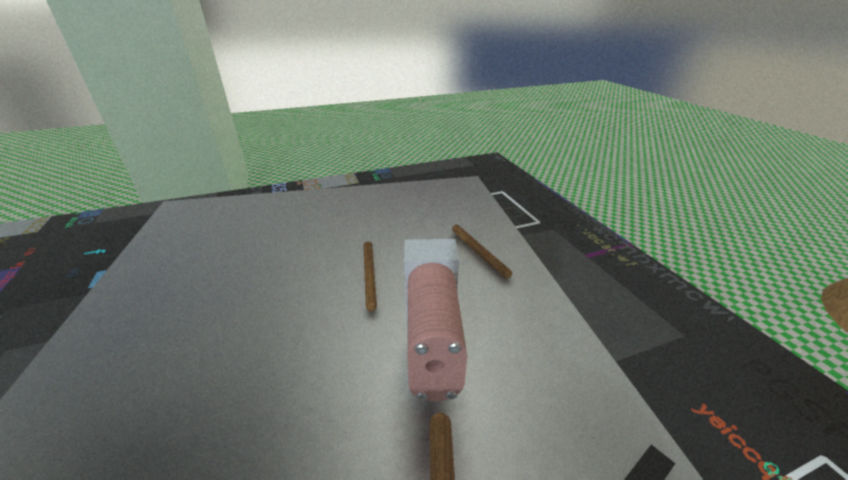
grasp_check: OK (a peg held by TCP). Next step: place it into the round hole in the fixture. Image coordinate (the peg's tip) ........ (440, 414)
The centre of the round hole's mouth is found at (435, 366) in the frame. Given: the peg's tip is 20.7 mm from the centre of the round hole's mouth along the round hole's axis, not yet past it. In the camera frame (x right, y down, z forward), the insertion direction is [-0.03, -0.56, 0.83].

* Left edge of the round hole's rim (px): (425, 366)
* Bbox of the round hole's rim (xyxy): [425, 359, 444, 372]
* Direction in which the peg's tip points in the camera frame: [0.00, -0.53, 0.85]
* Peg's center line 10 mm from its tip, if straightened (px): (442, 442)
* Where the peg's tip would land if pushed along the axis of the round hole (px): (436, 365)
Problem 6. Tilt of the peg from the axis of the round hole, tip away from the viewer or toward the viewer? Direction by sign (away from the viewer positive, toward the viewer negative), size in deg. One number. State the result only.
2
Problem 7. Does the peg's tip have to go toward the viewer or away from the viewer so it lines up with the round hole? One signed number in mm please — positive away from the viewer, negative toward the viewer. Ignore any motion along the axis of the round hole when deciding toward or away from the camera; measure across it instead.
0.3
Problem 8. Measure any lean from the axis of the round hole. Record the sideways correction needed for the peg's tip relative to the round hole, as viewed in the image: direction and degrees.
Left, 2°
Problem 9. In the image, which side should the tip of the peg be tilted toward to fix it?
Left
